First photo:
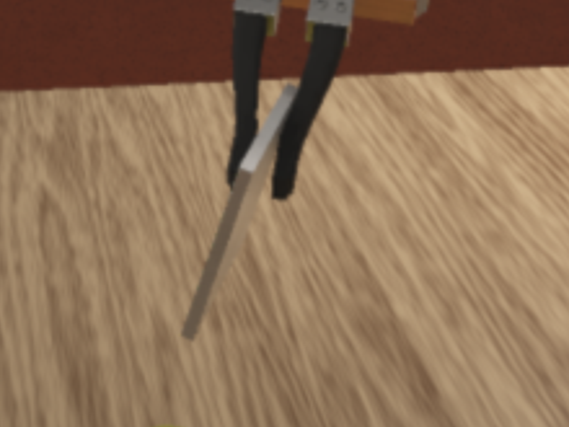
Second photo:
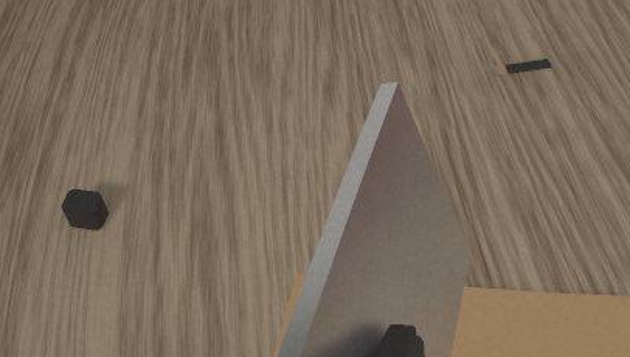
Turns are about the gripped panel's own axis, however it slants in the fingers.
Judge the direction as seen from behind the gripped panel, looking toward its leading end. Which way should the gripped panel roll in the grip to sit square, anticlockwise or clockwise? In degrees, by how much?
Clockwise, 12°

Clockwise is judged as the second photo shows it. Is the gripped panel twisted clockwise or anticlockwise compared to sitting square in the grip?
Anticlockwise
